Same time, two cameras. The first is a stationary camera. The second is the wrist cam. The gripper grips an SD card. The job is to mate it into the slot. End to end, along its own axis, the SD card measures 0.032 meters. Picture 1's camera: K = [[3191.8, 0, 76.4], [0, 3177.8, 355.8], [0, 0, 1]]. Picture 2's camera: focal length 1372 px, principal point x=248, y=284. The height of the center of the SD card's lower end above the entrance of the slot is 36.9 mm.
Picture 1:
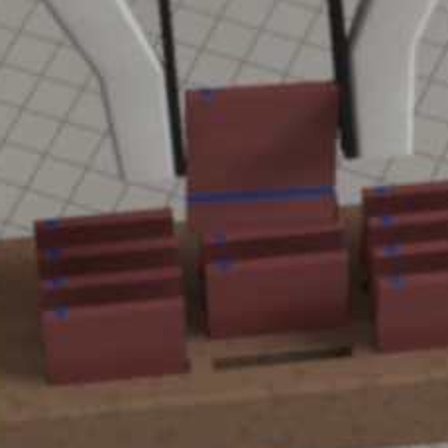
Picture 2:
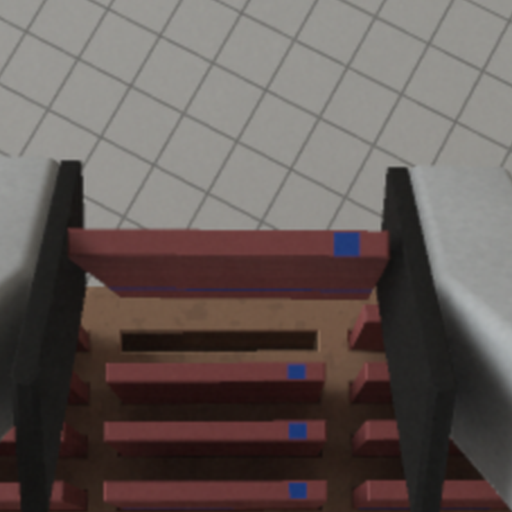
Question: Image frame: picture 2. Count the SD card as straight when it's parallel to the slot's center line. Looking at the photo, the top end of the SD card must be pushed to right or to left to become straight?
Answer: right

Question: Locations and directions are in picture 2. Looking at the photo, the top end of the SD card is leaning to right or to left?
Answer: left

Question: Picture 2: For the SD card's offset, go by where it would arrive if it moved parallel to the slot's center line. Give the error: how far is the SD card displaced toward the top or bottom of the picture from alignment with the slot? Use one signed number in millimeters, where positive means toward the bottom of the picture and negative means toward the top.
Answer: +1 mm

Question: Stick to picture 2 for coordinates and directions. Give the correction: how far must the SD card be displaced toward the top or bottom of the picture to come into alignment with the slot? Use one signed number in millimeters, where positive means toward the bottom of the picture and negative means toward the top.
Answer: -1 mm

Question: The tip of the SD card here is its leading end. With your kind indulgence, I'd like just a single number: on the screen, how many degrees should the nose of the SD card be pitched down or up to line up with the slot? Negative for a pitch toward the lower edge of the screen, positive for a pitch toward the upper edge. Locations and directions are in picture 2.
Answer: -5°

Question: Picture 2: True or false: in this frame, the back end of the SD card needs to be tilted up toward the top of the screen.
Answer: True

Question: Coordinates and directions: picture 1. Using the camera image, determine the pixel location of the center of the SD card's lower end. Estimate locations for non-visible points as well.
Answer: x=259, y=227

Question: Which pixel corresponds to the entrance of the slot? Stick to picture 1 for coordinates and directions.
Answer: x=281, y=357

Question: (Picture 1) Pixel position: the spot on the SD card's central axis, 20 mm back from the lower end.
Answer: x=261, y=142

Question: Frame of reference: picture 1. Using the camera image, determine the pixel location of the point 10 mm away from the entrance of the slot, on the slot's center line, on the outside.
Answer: x=281, y=323

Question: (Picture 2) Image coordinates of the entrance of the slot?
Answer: x=219, y=341

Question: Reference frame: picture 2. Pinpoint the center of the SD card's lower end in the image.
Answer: x=244, y=288

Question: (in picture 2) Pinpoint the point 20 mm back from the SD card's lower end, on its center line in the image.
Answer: x=234, y=263

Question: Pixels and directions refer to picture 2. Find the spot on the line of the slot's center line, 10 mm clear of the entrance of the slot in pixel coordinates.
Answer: x=217, y=327

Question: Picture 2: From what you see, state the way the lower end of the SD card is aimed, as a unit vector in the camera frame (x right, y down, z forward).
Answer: [0.04, 0.11, 0.99]

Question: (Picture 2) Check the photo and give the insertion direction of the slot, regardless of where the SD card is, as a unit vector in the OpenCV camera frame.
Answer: [0.00, 0.20, 0.98]

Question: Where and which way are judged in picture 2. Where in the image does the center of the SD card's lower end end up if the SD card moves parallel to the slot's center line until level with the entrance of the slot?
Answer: x=245, y=346

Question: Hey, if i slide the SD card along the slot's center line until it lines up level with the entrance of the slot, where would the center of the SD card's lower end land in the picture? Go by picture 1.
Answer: x=262, y=355
